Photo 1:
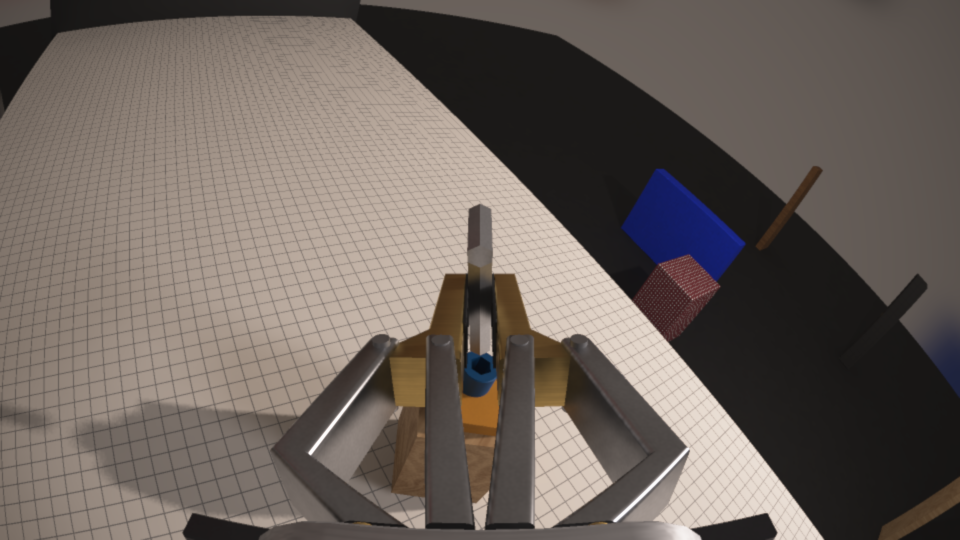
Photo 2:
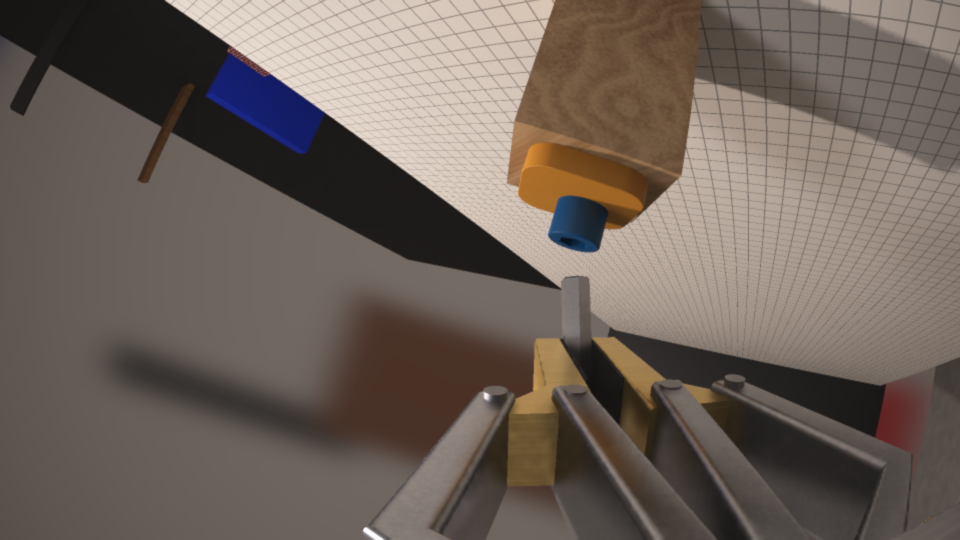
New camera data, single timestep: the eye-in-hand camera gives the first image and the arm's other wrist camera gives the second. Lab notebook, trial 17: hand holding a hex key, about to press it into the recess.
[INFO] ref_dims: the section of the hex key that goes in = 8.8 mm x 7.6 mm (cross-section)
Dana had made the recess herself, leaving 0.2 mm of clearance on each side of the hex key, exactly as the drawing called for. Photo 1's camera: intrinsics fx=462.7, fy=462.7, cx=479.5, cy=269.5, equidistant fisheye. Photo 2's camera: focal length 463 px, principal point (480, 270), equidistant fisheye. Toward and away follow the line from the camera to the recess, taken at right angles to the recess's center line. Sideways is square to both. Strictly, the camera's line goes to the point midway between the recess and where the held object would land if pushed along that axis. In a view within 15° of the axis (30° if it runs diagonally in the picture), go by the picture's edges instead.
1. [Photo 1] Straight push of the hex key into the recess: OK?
Not yet. Swing the hex key's tail end 16° right and 7° away from the camera, pivoting on its leading end. Shift the hex key 4 mm right. Then push it straight in.
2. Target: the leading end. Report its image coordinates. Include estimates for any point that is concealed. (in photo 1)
(480, 347)
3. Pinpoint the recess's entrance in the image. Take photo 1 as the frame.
(481, 365)
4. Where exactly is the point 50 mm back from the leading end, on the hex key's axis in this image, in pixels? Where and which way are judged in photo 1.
(480, 245)
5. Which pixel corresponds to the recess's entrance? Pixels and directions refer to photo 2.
(573, 243)
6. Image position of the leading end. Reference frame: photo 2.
(575, 277)
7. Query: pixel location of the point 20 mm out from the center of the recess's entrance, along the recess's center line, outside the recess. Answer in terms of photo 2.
(554, 308)
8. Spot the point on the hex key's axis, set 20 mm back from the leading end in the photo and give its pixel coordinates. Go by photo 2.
(576, 347)
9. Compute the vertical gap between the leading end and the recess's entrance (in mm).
9 mm
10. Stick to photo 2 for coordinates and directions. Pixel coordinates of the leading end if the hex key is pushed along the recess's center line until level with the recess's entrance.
(583, 247)
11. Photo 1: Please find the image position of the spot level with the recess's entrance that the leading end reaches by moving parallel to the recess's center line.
(472, 361)
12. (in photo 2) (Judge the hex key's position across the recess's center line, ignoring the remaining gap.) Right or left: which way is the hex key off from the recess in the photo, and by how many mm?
Right, 3 mm
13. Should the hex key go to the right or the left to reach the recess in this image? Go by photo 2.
The left
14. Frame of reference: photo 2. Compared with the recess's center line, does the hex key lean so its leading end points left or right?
left
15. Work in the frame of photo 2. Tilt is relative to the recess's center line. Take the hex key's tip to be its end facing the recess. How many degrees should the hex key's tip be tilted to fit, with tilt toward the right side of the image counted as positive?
18°
